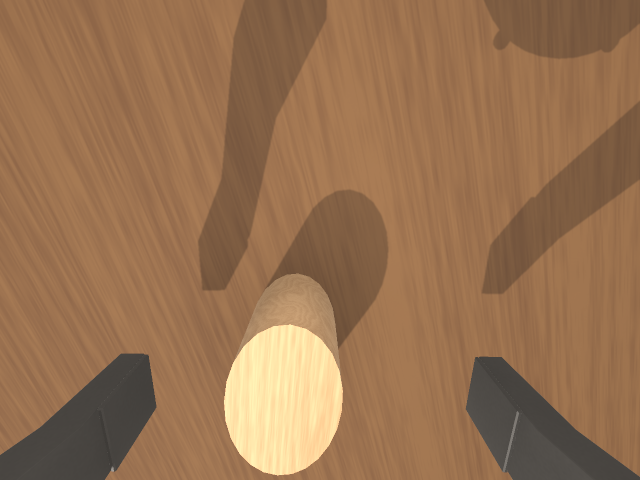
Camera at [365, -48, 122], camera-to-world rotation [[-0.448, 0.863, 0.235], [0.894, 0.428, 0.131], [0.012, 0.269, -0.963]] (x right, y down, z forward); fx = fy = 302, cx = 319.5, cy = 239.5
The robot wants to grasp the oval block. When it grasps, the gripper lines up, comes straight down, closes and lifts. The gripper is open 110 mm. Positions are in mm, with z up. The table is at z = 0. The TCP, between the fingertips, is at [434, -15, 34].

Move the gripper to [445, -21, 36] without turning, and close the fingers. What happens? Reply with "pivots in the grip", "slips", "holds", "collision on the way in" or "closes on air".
holds

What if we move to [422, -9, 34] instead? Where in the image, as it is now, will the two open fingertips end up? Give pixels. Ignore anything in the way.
[181, 362] and [502, 365]

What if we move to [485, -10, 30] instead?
[129, 474] and [404, 475]

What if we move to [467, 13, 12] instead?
[215, 424] and [455, 425]

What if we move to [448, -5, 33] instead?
[169, 418] and [469, 419]
